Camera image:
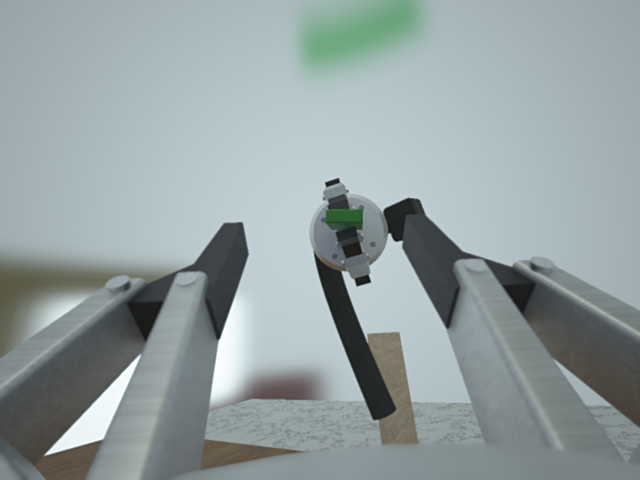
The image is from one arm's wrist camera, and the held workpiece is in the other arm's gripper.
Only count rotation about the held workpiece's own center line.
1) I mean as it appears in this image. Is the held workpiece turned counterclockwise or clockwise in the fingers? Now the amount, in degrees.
clockwise, 17 degrees
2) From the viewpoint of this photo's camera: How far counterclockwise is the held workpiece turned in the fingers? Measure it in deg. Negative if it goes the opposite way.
-17
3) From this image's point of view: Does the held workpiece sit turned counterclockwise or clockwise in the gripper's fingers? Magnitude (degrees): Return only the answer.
clockwise, 17 degrees
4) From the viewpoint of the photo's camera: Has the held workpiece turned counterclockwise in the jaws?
no
